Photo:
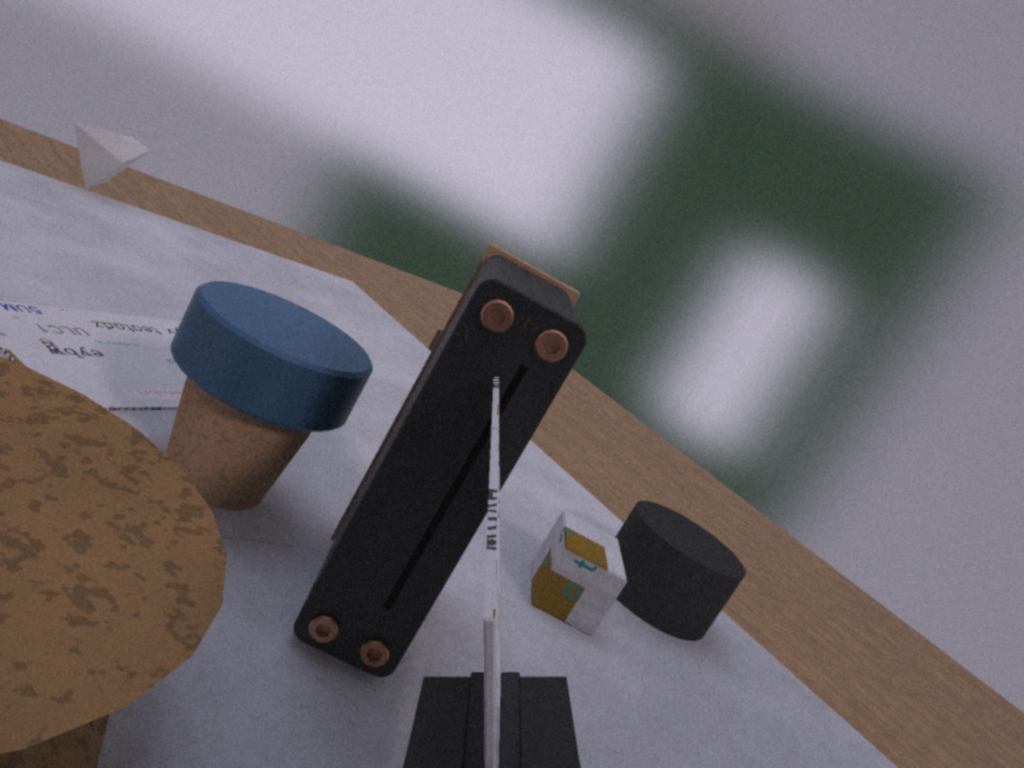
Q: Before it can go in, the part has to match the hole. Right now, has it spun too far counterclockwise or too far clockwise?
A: counterclockwise
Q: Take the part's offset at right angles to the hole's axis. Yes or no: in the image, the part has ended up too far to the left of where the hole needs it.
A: No
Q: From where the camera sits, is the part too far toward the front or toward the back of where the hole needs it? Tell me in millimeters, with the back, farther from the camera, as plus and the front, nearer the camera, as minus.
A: +3.6 mm
